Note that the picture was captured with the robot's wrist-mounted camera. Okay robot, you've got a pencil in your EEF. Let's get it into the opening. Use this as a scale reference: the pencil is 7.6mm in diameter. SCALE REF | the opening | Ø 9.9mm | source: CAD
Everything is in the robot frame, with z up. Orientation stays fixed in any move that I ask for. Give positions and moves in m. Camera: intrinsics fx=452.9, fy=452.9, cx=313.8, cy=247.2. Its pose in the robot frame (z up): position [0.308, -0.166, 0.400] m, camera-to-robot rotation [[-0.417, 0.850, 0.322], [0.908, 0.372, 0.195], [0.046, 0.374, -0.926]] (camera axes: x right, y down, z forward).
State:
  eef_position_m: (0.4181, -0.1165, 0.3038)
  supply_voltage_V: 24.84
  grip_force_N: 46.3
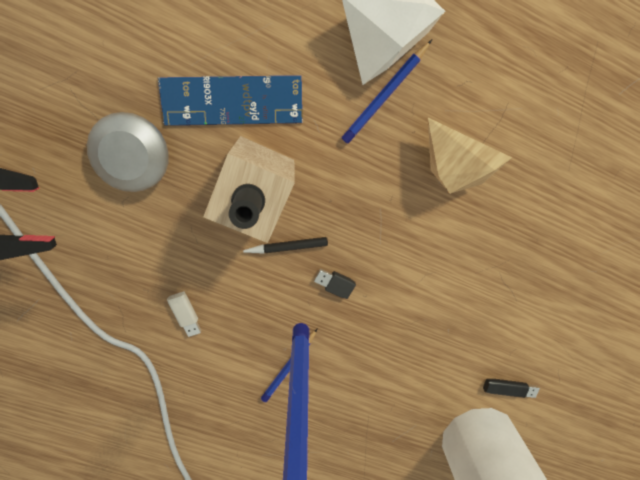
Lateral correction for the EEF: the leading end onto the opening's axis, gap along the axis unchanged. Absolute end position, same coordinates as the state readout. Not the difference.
(0.4028, -0.1582, 0.3038)
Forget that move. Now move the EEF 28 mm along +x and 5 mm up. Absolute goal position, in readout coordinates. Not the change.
(0.4461, -0.1165, 0.3088)
